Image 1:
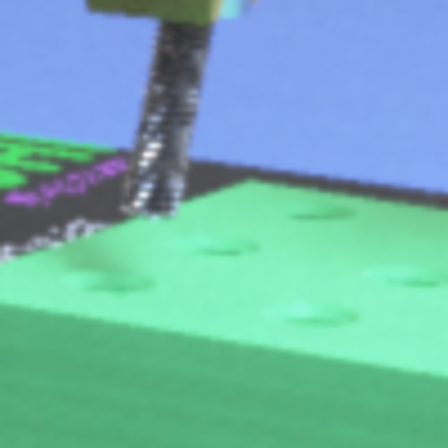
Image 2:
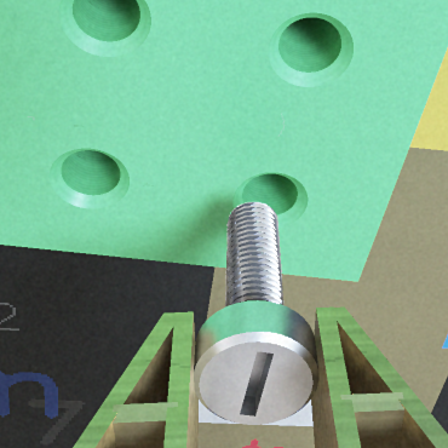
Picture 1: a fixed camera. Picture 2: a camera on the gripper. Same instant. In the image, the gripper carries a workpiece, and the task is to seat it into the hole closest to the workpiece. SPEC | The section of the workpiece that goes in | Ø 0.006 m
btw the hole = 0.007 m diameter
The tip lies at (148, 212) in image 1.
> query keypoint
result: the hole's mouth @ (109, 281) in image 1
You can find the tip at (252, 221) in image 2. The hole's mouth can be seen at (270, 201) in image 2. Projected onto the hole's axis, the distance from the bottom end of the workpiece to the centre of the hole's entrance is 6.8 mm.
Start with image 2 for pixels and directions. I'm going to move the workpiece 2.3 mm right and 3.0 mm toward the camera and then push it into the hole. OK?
No. That move goes the wrong way. Tilt the workpiece's tail end 8.6 degrees away from the camera, pivoting on its tip. Move the workpiece 2.3 mm right and 3.0 mm away from the camera. Then guide it straight in.
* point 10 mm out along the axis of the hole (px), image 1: (113, 181)
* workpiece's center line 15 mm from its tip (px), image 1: (177, 65)
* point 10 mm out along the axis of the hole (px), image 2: (274, 258)
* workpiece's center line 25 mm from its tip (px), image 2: (256, 374)
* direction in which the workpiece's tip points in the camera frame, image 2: [-0.07, -0.51, 0.86]
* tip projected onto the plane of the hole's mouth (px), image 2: (251, 184)
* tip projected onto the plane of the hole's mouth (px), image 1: (145, 280)
